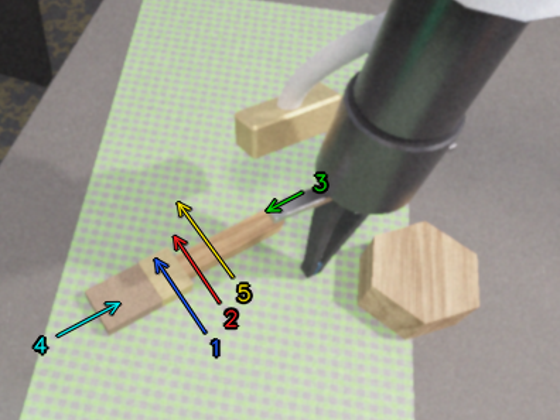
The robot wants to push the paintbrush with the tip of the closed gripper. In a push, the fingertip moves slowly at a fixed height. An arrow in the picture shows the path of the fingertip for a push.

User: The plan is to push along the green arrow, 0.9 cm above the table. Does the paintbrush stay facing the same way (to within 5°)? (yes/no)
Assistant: yes
